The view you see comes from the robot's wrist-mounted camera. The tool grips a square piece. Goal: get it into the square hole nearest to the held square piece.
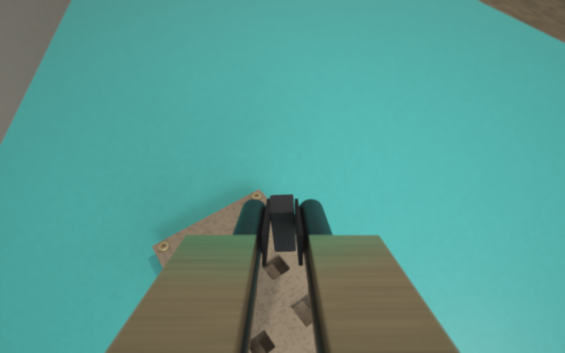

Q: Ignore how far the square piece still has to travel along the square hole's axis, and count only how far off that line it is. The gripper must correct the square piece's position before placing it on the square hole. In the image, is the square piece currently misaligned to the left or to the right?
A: To the right
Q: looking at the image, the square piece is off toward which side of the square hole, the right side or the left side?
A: the right side
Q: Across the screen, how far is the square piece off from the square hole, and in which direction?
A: 5.6 mm to the right
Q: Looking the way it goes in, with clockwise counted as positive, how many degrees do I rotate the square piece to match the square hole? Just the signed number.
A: -36
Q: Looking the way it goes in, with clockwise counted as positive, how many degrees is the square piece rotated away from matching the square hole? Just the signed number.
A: +36
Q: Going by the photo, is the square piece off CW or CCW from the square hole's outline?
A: It's off 36° CW.
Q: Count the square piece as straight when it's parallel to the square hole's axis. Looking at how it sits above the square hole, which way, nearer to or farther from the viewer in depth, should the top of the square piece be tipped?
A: Toward the viewer
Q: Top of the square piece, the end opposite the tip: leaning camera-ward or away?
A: Away
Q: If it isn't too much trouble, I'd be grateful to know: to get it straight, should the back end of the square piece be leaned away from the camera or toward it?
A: Toward
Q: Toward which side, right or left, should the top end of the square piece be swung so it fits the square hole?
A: right
